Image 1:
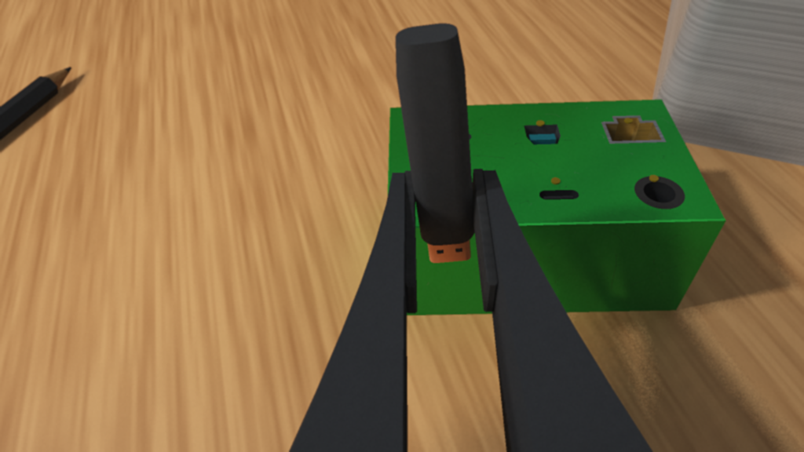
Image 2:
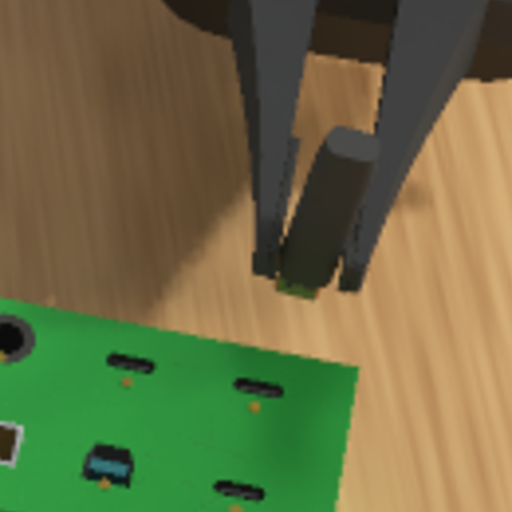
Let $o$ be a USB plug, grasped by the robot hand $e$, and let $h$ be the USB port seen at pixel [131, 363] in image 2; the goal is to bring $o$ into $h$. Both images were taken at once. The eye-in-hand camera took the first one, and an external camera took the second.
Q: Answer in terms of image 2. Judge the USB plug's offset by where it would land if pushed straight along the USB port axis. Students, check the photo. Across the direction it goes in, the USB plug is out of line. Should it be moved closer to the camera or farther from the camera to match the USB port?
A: Closer
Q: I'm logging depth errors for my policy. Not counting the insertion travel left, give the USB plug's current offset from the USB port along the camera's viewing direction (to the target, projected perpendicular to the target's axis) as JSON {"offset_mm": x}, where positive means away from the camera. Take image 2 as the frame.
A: {"offset_mm": 19.6}
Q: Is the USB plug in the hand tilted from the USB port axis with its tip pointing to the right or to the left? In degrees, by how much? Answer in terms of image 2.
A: 5.3 deg left
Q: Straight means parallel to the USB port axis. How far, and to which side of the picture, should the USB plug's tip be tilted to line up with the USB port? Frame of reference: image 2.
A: 5.3° to the right
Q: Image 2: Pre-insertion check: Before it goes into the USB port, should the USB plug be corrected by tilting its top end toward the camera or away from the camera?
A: Its top end should be tilted 4.2° away from the camera.
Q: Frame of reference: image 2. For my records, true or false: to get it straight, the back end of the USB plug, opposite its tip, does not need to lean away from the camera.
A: False
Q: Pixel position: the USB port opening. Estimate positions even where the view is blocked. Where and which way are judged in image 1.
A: (559, 194)
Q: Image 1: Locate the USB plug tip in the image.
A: (450, 258)
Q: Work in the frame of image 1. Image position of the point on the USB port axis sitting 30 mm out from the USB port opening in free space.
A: (585, 79)
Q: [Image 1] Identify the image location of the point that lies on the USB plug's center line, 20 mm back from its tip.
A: (442, 180)
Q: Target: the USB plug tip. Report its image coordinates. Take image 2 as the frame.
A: (295, 291)
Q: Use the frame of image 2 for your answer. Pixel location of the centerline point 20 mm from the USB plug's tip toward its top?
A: (319, 231)
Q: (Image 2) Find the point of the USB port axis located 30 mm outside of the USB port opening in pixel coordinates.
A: (145, 260)
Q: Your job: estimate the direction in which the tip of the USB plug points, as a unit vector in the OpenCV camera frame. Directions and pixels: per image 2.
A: [-0.06, 0.54, 0.84]
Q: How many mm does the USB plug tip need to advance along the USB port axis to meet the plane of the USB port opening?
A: 2.8 mm
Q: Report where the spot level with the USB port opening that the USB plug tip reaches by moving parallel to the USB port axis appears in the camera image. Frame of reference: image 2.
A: (293, 301)
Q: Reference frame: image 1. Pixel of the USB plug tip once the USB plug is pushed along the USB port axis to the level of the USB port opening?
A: (450, 266)
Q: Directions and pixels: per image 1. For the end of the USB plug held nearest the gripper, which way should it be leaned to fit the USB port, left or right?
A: right
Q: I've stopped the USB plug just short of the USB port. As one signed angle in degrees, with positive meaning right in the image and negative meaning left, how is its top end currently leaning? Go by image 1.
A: -6.2°
